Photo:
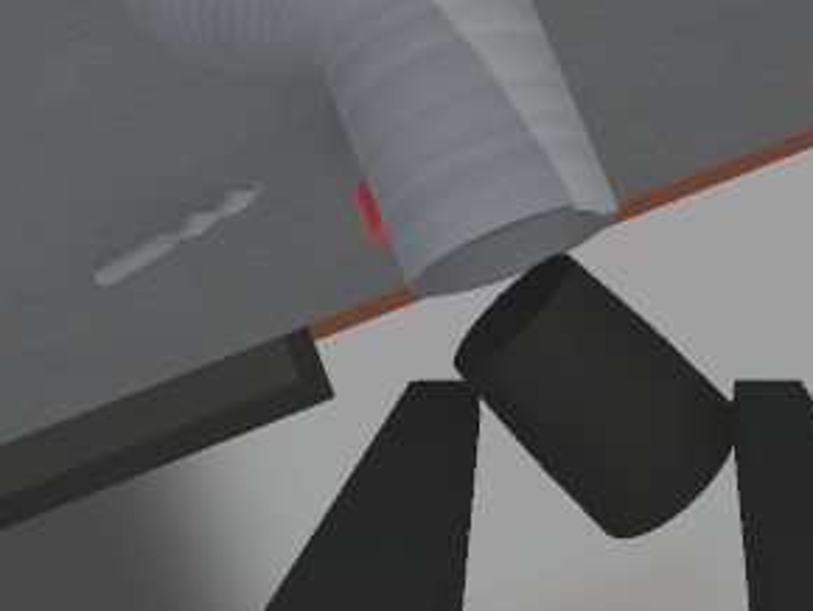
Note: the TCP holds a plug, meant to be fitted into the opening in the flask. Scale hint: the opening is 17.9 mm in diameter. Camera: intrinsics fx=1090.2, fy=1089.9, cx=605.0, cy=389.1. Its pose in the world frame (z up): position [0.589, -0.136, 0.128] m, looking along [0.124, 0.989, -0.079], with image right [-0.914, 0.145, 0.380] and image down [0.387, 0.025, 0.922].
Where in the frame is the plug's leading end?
[511, 310]
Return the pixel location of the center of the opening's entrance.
[515, 251]
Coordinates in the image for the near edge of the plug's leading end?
[531, 322]
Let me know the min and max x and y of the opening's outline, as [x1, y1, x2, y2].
[429, 210, 599, 288]
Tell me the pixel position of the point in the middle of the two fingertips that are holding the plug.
[605, 395]
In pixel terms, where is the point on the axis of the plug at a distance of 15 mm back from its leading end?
[616, 415]
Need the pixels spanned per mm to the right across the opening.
10.3
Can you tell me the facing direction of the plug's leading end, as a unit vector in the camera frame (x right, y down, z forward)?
[-0.66, -0.66, -0.36]
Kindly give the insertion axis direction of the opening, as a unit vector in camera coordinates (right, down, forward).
[-0.38, -0.92, 0.08]
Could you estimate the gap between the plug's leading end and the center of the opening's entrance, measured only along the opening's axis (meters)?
0.0060
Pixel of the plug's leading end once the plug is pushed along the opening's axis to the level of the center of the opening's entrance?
[487, 252]
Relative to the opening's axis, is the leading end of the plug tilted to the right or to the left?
left
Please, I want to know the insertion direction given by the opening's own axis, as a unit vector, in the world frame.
[0.00, 0.00, -1.00]
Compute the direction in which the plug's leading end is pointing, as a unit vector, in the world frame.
[0.30, -0.47, -0.83]
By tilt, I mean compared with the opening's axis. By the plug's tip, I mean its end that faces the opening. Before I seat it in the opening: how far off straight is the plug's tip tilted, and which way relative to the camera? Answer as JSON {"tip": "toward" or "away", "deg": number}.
{"tip": "toward", "deg": 26.6}
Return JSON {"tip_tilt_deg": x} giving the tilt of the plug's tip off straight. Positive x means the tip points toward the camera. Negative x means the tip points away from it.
{"tip_tilt_deg": 26.6}
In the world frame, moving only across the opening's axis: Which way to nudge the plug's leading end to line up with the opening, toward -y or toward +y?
+y
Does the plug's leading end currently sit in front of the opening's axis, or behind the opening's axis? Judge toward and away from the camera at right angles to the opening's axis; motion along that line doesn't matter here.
in front
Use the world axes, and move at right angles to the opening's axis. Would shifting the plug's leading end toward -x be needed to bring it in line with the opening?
yes
